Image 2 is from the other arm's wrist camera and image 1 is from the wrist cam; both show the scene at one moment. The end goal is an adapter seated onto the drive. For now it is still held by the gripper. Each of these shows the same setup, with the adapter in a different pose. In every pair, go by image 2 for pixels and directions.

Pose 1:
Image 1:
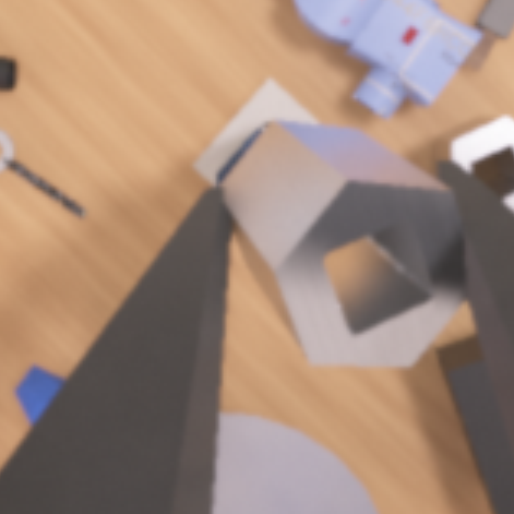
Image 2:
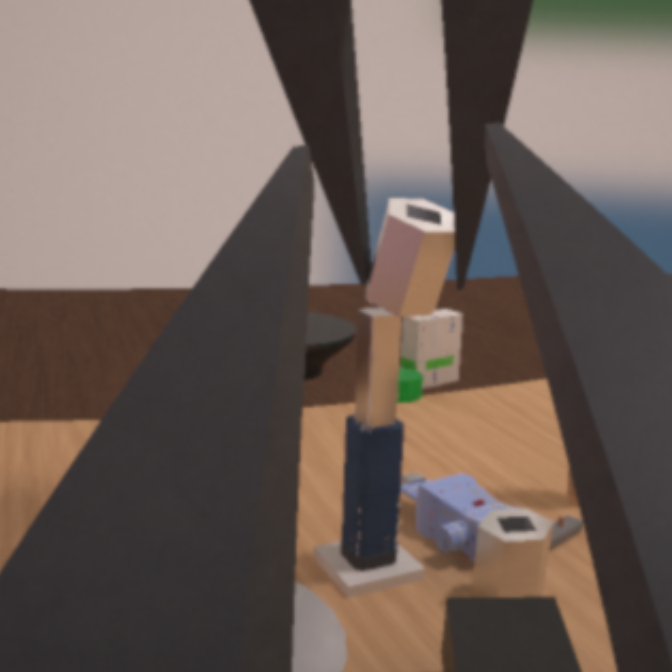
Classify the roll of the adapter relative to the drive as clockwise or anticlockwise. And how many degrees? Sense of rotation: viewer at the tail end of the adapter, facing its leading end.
Clockwise, 27°
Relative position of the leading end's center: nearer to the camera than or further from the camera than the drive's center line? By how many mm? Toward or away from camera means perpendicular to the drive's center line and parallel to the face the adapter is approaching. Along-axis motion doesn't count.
Nearer, 1.1 mm
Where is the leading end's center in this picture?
(399, 298)
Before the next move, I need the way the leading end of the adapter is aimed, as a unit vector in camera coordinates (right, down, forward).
[-0.24, 0.91, 0.33]
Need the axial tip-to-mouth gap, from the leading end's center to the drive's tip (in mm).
5.9 mm

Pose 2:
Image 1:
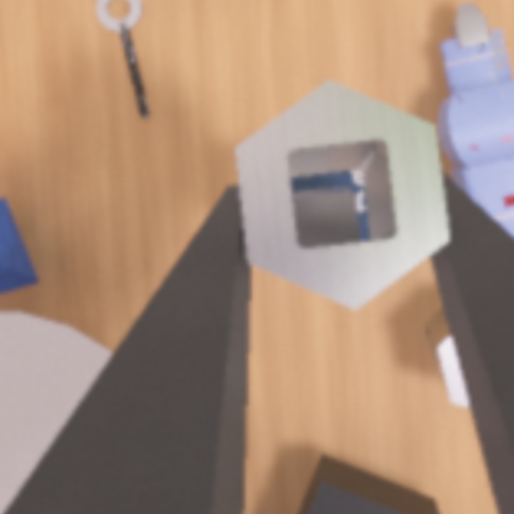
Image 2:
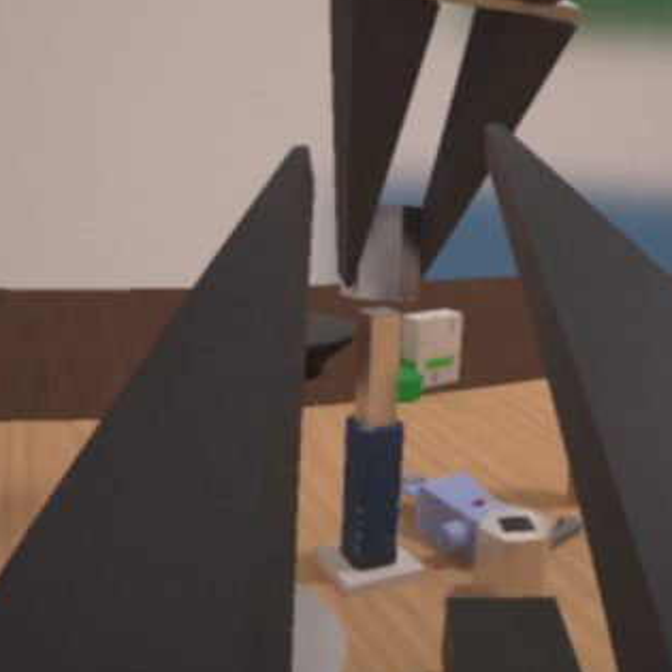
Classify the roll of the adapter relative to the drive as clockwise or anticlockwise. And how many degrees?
0°
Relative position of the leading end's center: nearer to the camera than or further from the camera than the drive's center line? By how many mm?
Further, 3.8 mm
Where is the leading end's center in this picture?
(379, 297)
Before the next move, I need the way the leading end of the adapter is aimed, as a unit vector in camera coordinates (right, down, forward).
[-0.05, 1.00, -0.09]
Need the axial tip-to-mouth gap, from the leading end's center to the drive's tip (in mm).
4.9 mm

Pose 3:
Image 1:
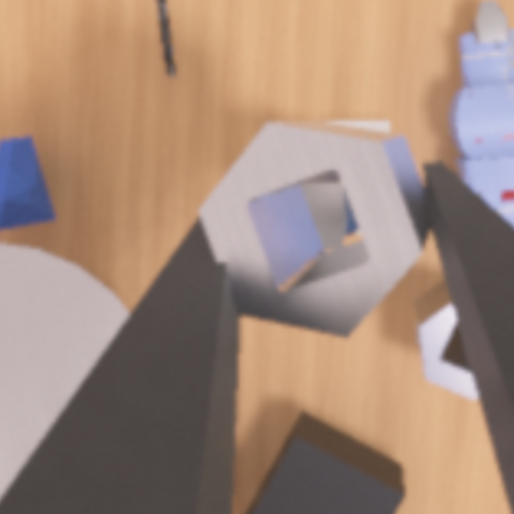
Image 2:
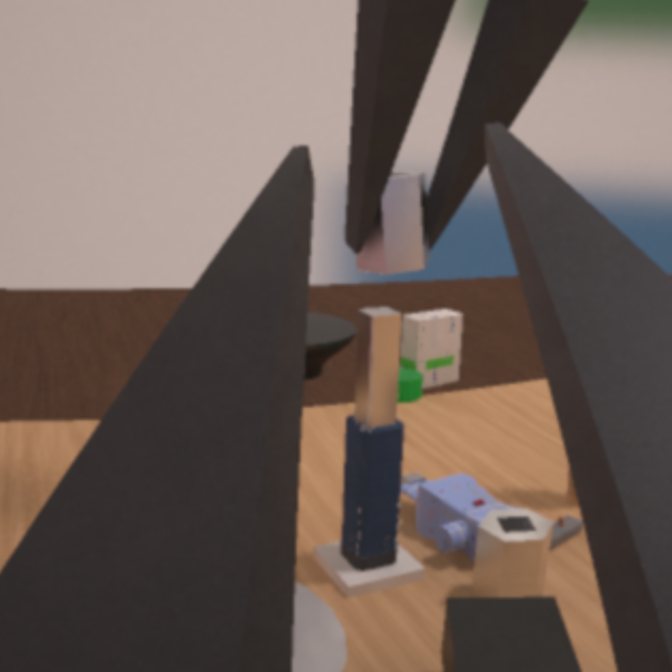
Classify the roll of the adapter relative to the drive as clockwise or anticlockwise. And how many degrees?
Anticlockwise, 21°
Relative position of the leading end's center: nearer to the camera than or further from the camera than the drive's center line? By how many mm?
Further, 7.1 mm
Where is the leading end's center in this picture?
(394, 265)
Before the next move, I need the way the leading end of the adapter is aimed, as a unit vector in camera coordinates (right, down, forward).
[0.07, 0.99, 0.10]
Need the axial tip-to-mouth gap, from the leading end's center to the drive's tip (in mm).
17.1 mm

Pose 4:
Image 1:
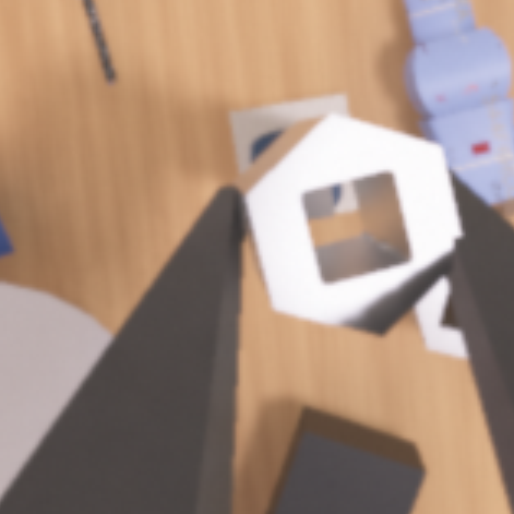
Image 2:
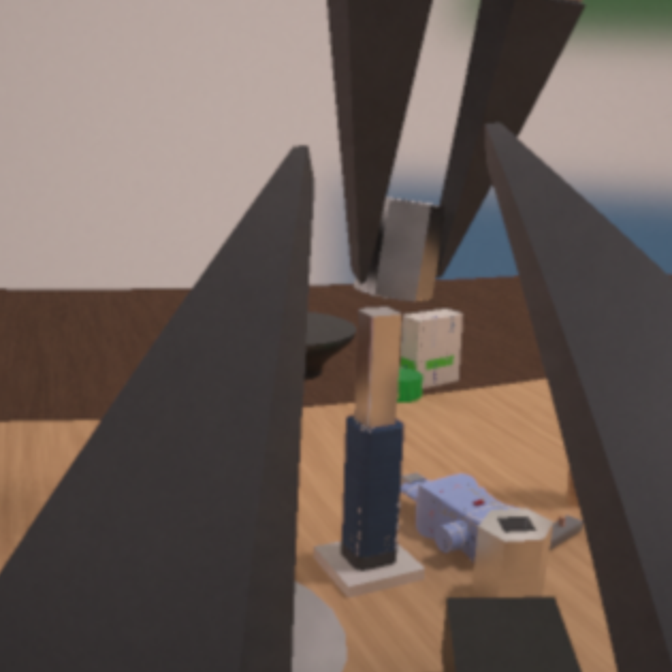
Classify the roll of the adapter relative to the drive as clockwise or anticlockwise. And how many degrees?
Anticlockwise, 5°
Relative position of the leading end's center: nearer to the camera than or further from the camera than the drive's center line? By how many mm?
Nearer, 1.4 mm
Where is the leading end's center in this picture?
(392, 293)
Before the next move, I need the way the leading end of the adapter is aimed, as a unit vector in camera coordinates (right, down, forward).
[-0.15, 0.99, -0.01]
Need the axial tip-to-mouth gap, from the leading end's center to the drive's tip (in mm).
7.7 mm

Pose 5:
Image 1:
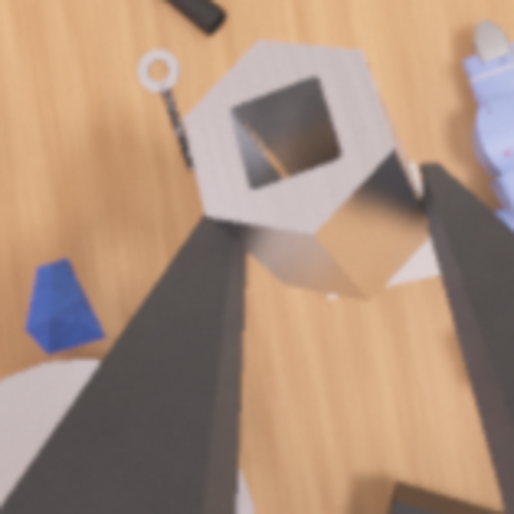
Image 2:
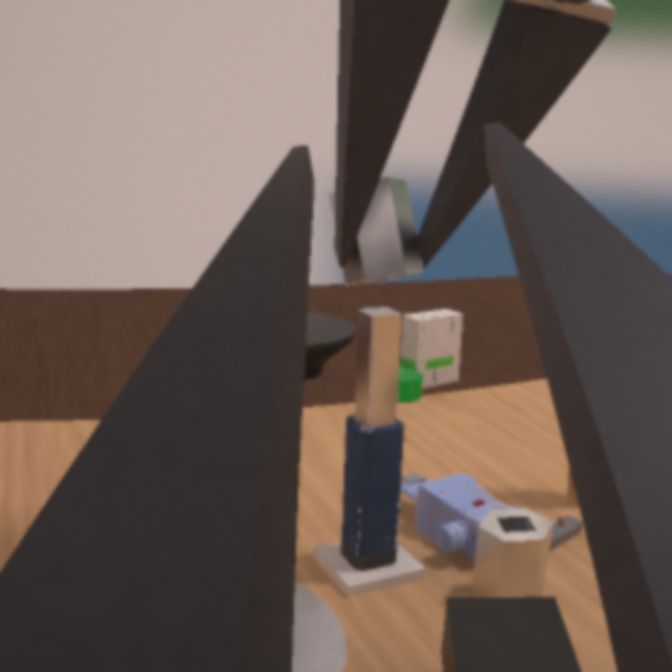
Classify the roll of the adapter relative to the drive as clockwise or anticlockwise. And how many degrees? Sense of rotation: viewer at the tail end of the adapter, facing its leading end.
Anticlockwise, 5°
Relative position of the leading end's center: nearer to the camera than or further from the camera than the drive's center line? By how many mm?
Nearer, 2.4 mm
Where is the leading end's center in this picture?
(384, 278)
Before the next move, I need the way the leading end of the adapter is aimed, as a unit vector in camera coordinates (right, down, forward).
[0.18, 0.96, -0.19]
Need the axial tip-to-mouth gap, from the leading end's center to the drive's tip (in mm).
13.5 mm

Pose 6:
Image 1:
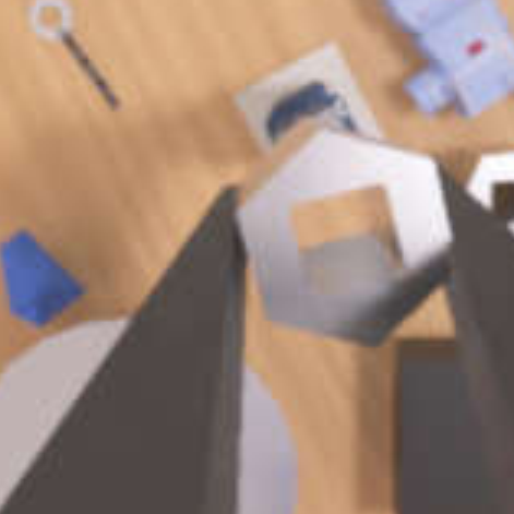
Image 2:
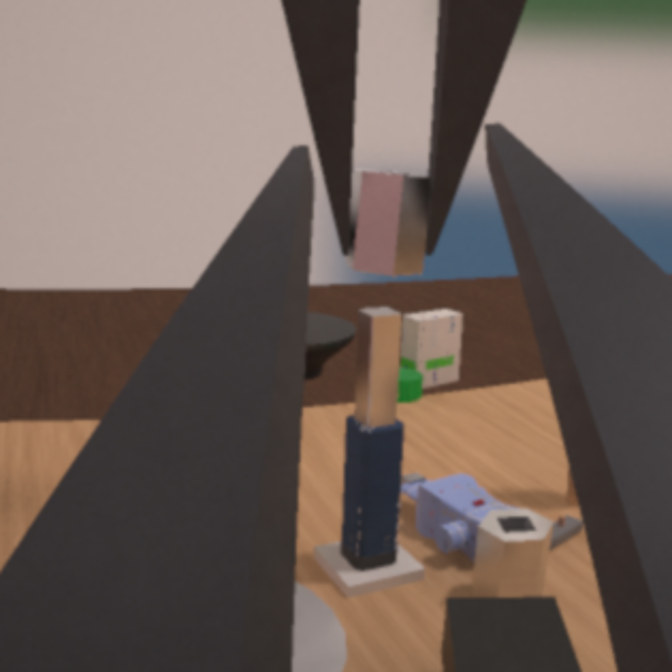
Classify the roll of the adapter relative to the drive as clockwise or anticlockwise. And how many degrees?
Clockwise, 14°
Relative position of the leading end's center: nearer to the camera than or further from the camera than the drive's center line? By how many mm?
Nearer, 7.1 mm
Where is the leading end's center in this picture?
(383, 268)
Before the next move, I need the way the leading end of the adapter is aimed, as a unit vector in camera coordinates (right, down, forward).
[-0.10, 0.99, 0.03]
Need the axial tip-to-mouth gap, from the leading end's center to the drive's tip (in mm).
18.0 mm
